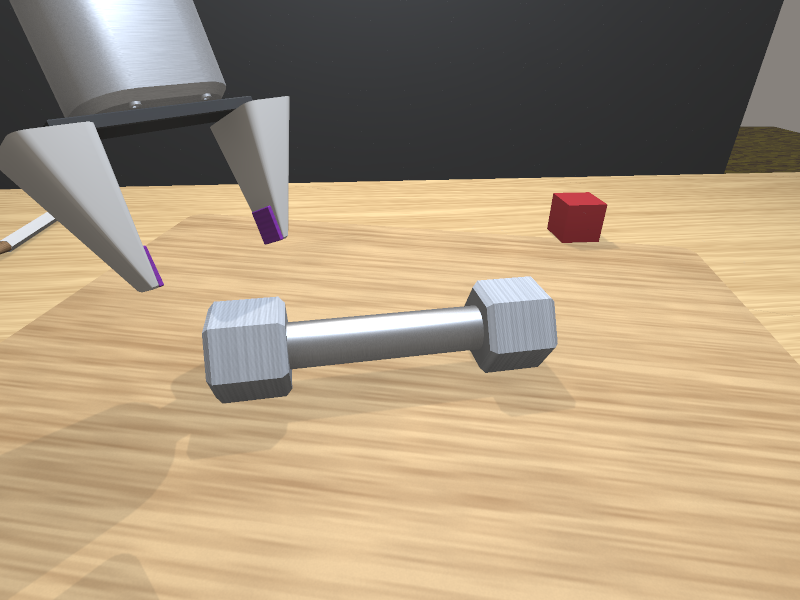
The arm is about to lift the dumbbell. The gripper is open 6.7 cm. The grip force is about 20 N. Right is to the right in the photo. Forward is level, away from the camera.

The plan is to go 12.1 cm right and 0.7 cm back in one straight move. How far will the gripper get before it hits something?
All the way
